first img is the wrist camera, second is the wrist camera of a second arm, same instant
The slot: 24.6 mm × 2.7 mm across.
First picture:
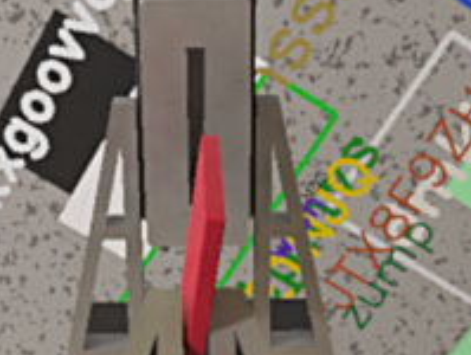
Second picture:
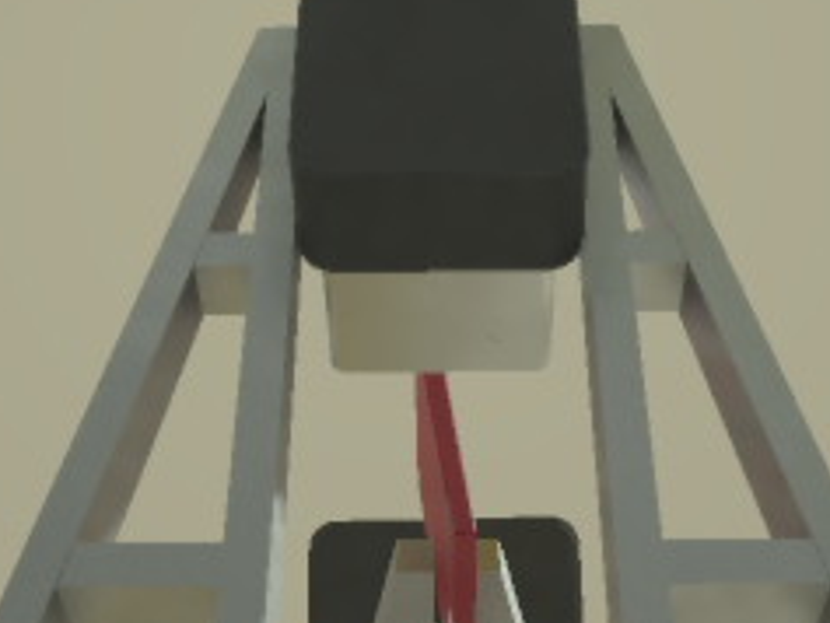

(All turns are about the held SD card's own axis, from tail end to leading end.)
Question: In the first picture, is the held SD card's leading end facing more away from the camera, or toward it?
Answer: away

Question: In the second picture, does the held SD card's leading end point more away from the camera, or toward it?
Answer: toward

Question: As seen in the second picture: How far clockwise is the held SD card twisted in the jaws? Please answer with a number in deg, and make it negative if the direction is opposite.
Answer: -9

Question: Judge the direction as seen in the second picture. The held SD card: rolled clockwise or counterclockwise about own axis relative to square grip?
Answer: counterclockwise

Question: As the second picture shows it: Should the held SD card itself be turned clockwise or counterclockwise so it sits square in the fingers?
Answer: clockwise

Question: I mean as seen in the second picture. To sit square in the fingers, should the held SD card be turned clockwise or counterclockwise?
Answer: clockwise
